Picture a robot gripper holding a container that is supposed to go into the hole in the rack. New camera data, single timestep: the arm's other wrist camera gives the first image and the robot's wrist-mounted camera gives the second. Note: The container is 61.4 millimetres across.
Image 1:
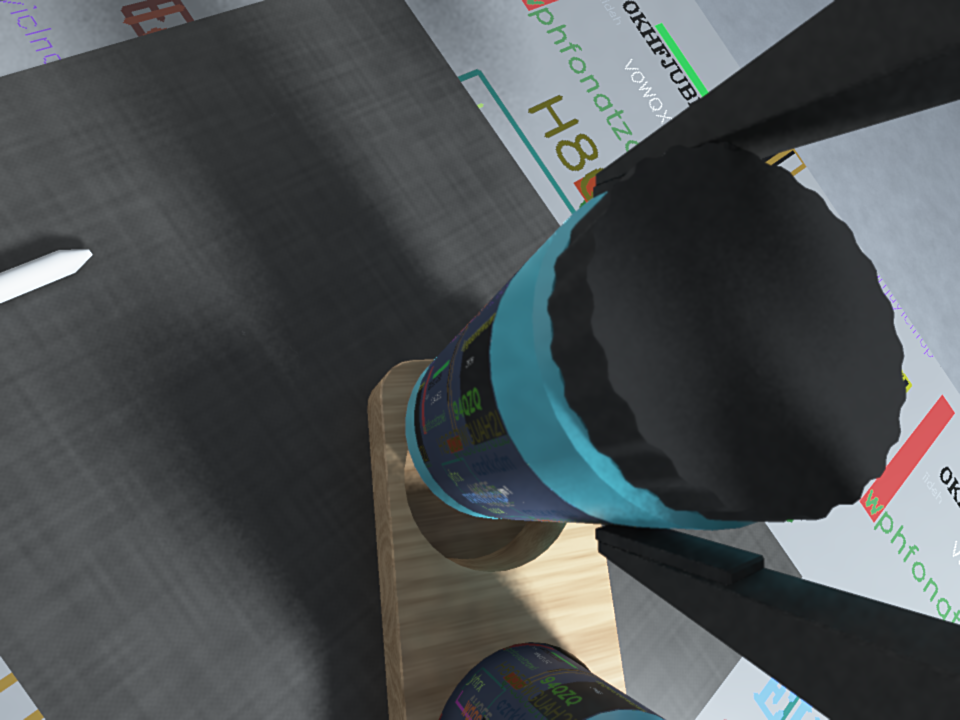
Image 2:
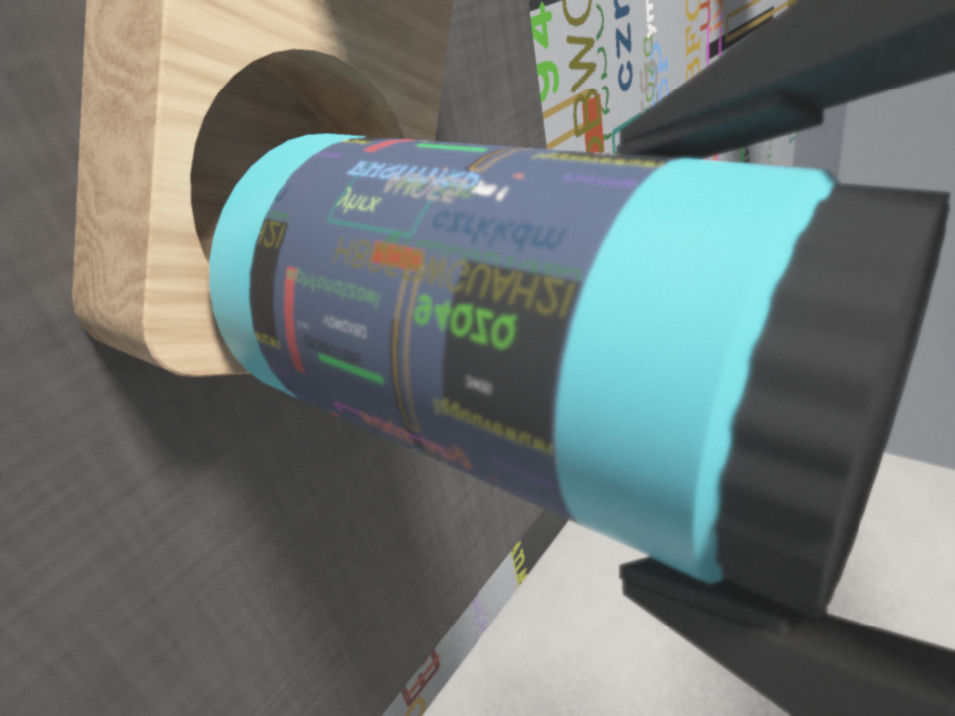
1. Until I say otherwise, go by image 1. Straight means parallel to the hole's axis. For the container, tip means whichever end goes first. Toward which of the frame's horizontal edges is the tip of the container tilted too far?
Toward the bottom edge
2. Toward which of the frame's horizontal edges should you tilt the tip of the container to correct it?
Toward the top edge
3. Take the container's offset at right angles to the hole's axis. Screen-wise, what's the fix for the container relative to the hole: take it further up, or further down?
Take it further down on the screen.
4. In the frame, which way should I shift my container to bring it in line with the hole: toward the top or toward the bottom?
bottom
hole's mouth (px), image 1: (495, 473)
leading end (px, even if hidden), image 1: (490, 427)
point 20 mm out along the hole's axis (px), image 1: (517, 472)
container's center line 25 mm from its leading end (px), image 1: (517, 415)
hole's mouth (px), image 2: (319, 198)
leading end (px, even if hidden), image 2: (323, 268)
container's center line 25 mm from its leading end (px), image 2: (397, 287)
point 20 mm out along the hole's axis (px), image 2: (378, 203)
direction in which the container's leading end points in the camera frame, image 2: [-0.78, -0.24, 0.58]
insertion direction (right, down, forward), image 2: [-0.79, -0.20, 0.58]
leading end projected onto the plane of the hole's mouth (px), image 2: (316, 266)
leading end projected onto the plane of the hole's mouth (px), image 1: (487, 427)
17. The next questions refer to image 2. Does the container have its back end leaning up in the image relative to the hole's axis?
no
